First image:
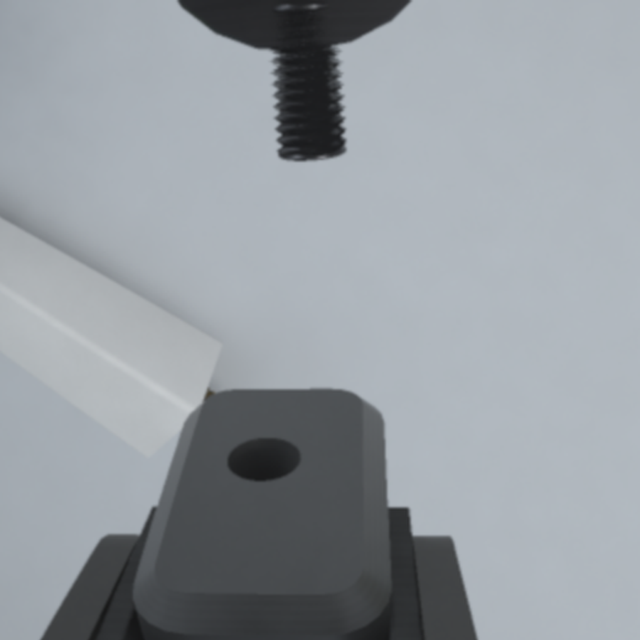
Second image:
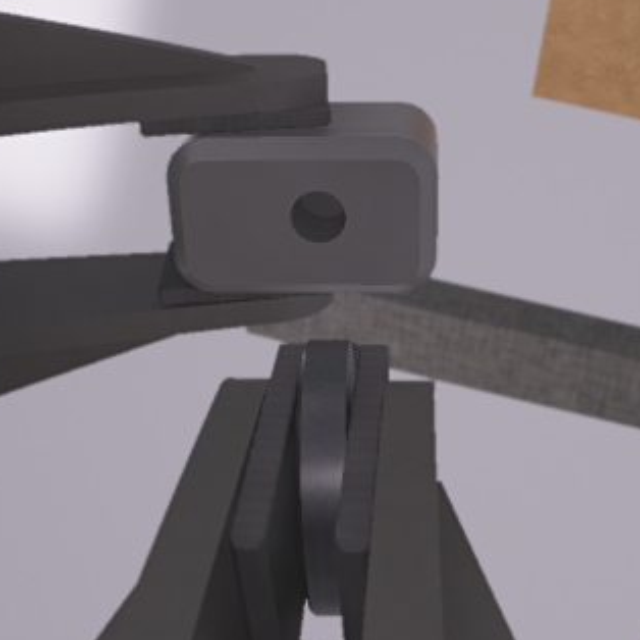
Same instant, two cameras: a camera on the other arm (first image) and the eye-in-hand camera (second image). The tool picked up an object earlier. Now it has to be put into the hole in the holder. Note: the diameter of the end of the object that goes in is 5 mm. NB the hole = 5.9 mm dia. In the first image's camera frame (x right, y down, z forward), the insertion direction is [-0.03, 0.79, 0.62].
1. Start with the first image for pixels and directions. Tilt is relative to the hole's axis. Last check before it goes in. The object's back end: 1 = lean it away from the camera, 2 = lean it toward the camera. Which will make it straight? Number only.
2
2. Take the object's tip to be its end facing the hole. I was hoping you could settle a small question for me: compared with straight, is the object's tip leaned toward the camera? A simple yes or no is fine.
Yes
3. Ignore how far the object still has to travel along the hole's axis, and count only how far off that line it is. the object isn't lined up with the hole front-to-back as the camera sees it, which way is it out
back, away from the camera
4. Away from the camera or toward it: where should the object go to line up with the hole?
Toward it
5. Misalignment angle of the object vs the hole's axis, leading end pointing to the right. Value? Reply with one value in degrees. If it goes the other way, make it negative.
3
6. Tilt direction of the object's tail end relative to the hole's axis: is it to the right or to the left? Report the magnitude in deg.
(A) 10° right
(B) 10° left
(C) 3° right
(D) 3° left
D
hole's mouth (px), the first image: (263, 458)
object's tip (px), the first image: (312, 154)
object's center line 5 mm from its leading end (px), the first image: (307, 84)
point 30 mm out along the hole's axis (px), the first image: (240, 66)
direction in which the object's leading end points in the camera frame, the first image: [0.03, 0.81, 0.59]
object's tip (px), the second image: (341, 364)
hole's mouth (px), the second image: (318, 217)
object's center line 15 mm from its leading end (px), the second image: (332, 462)
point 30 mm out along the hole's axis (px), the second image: (278, 363)
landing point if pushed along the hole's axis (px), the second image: (358, 253)
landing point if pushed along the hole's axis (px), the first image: (318, 429)
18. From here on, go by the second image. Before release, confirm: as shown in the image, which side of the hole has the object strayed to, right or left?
Right
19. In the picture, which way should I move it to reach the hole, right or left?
left
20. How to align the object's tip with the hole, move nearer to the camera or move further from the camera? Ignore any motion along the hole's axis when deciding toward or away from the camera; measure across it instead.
nearer
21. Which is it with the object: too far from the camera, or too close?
Too far from the camera, 3.1 mm.
